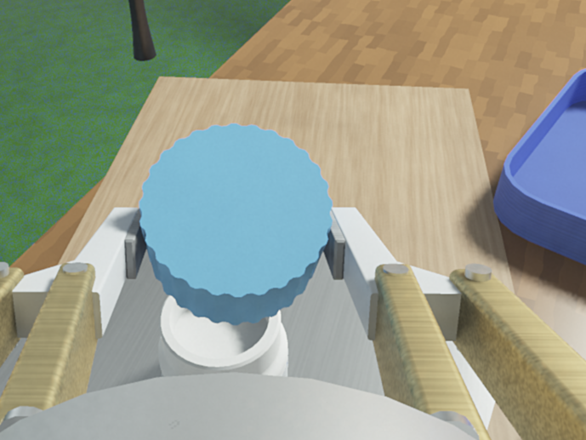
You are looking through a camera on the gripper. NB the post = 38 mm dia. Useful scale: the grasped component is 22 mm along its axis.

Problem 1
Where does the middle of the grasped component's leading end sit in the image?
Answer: [233, 241]

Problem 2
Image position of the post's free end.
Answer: [219, 315]

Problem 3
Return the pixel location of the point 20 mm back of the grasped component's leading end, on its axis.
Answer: [235, 207]

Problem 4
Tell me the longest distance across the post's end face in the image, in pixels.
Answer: 117 px

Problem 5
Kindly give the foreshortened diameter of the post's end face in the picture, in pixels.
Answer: 94 px

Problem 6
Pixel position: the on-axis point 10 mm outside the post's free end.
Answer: [217, 294]

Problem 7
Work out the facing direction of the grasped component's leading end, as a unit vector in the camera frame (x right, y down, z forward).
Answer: [0.00, 0.48, 0.88]

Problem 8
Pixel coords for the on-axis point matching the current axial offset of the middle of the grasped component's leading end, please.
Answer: [210, 228]

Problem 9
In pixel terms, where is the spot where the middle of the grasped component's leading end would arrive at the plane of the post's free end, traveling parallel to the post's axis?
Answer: [239, 328]

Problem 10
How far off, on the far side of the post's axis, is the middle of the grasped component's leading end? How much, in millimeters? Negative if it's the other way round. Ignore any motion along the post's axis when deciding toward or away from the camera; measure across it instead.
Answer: -5.6

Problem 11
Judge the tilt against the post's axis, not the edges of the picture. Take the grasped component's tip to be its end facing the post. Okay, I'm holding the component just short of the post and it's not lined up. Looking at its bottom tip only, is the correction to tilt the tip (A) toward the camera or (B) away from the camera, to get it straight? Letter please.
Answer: A

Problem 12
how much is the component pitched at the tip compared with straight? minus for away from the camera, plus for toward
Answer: -22°

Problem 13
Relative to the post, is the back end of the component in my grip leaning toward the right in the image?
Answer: Yes

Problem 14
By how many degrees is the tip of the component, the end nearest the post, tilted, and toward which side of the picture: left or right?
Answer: 3° to the left
